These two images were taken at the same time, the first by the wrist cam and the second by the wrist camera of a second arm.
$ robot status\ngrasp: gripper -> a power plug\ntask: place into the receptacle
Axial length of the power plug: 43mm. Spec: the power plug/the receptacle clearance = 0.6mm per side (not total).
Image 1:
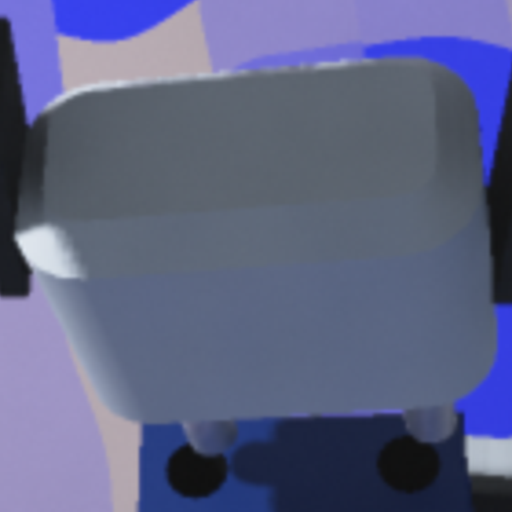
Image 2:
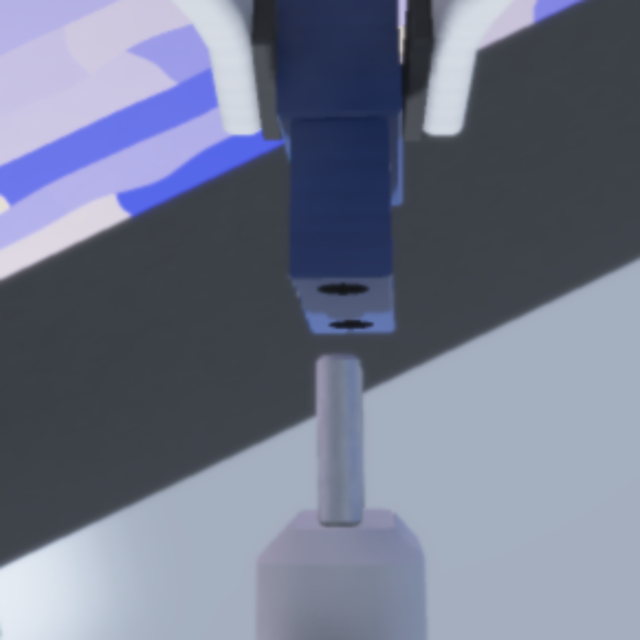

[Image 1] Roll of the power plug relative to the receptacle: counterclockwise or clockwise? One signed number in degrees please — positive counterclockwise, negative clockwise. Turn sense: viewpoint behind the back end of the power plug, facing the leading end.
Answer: -1
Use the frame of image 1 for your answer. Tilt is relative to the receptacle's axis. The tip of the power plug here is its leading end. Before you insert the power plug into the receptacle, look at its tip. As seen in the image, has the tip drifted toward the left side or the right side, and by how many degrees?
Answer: The right side, 6 degrees
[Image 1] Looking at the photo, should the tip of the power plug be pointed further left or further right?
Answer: It should be pointed further left.
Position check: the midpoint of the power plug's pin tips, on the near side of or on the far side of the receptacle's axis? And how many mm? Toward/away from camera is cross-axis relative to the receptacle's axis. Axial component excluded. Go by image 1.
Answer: far side, 0.6 mm
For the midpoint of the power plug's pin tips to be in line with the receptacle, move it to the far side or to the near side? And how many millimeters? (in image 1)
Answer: near side, 0.6 mm
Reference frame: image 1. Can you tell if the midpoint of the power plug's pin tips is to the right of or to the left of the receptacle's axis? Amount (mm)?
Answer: right, 1.9 mm
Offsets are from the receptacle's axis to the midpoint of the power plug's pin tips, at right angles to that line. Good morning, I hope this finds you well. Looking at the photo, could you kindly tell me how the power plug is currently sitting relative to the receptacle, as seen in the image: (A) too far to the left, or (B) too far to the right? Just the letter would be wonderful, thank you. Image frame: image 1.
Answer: B
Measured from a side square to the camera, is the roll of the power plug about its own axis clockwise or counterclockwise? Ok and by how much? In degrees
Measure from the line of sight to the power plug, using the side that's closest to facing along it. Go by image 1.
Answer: clockwise, 14°
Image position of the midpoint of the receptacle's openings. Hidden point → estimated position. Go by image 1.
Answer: (302, 466)
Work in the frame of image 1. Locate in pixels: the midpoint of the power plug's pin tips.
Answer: (321, 429)
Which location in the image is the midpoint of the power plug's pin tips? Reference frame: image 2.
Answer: (341, 361)
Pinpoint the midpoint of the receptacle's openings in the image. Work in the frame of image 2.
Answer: (347, 308)
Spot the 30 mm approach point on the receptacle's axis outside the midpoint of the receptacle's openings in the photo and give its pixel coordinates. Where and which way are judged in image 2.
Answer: (350, 599)
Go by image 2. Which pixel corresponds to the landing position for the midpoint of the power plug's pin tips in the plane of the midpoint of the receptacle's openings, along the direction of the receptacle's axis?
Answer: (341, 304)
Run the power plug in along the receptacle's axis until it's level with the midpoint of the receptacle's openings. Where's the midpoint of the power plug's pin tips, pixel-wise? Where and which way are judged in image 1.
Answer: (323, 459)
